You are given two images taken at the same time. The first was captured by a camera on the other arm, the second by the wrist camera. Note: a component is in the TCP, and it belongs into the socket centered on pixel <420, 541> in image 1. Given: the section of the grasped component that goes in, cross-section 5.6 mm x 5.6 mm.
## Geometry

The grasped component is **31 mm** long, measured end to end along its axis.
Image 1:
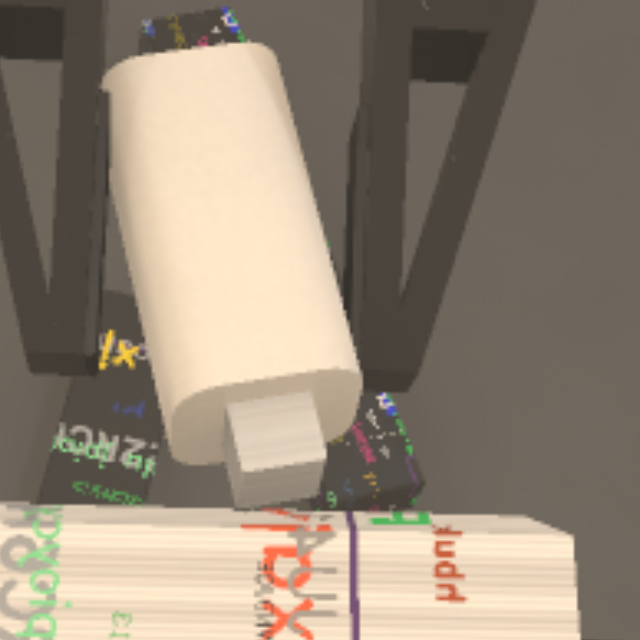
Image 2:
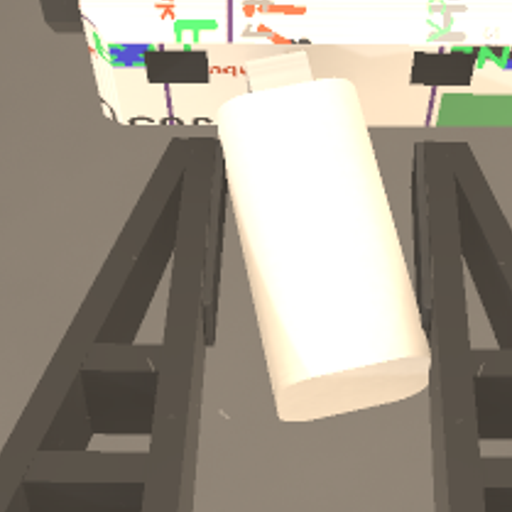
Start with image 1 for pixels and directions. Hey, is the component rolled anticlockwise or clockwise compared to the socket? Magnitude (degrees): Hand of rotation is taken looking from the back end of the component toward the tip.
anticlockwise, 1 degree
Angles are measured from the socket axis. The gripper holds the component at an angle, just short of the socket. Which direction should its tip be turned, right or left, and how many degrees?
Left, 12 degrees
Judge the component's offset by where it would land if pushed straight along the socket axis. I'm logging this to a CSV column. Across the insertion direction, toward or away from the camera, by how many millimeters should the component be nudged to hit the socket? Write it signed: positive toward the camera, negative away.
-4.1
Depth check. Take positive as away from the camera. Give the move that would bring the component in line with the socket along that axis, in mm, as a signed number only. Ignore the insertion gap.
+4.1
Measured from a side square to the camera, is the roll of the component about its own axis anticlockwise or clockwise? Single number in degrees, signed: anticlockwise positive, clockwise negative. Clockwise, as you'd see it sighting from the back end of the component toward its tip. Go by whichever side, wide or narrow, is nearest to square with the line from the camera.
11
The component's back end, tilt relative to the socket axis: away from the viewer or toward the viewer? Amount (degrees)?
toward, 1 degree
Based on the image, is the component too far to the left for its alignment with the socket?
Yes
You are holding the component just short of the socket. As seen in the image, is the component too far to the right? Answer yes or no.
No
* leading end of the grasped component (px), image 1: (281, 484)
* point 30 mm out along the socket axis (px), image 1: (407, 165)
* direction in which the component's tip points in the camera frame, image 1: [0.20, 0.91, -0.38]
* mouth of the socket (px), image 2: (177, 67)
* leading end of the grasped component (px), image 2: (275, 71)
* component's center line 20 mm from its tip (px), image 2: (324, 266)
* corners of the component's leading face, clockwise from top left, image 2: (244, 60), (305, 49), (305, 81), (247, 92)
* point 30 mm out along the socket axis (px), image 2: (160, 370)
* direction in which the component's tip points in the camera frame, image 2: [-0.23, -0.85, 0.48]
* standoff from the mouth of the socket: 2.4 mm
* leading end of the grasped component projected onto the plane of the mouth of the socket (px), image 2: (275, 49)
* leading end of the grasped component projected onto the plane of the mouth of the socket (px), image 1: (281, 517)
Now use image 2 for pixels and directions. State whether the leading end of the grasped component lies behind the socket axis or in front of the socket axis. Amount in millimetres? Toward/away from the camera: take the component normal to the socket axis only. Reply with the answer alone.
in front, 3.6 mm
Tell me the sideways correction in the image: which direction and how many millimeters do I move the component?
Left, 9.2 mm
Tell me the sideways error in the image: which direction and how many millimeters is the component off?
Right, 9.2 mm
